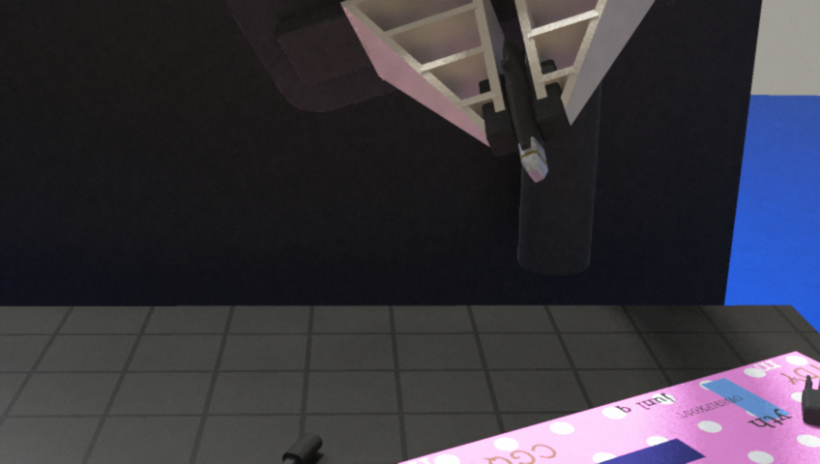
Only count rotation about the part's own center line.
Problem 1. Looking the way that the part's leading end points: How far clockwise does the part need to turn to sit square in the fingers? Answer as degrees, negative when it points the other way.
-11.6
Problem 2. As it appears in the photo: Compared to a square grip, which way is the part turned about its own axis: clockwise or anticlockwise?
anticlockwise
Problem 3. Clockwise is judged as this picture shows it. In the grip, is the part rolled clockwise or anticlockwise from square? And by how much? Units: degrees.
anticlockwise, 11.6°
